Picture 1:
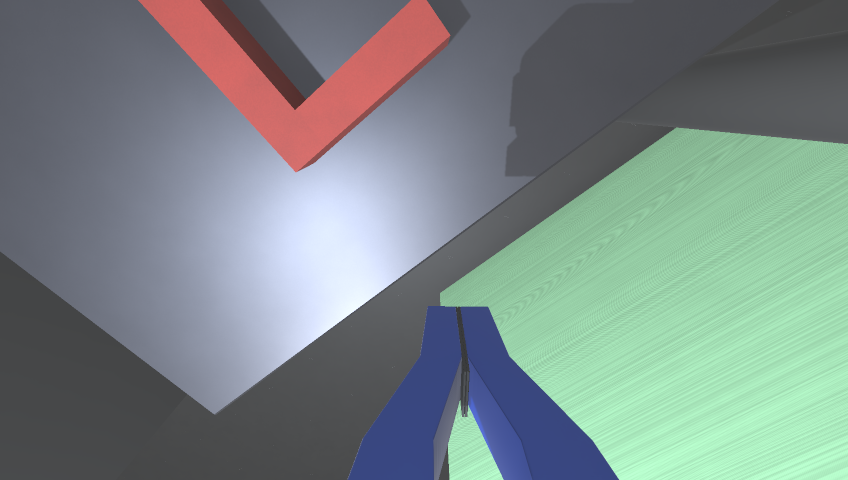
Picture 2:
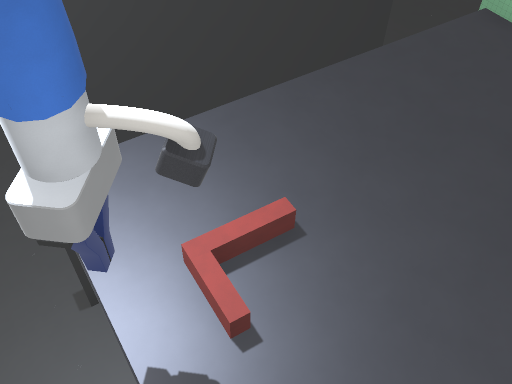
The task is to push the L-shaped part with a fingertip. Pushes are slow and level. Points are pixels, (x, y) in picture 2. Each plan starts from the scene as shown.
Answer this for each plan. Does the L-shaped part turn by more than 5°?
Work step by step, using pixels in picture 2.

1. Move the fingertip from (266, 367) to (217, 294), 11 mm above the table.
Center of mass: (233, 256)
Looking along the push, its line passes 35 mm left of the center of mass.
Pushing on the left turns it clockwise.
Answer: Yes.

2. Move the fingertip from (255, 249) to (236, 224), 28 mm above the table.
Center of mass: (233, 256)
Looking along the push, its line passes 21 mm right of the center of mass.
Pushing on the right turns it counterclockwise.
Answer: Yes.

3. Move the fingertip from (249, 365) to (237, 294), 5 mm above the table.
Center of mass: (233, 256)
Looking along the push, its line passes 1 mm left of the center of mass.
That leaves almost no lever to turn it.
Answer: No.

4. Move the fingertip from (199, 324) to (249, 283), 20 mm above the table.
Center of mass: (233, 256)
Looking along the push, its line passes 37 mm right of the center of mass.
Pushing on the right turns it counterclockwise.
Answer: Yes.

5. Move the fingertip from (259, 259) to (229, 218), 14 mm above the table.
Center of mass: (233, 256)
Looking along the push, its line passes 23 mm right of the center of mass.
Pushing on the right turns it counterclockwise.
Answer: Yes.

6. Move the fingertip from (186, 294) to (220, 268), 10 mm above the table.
Center of mass: (233, 256)
Looking along the push, its line passes 1 mm left of the center of mass.
That leaves almost no lever to turn it.
Answer: No.
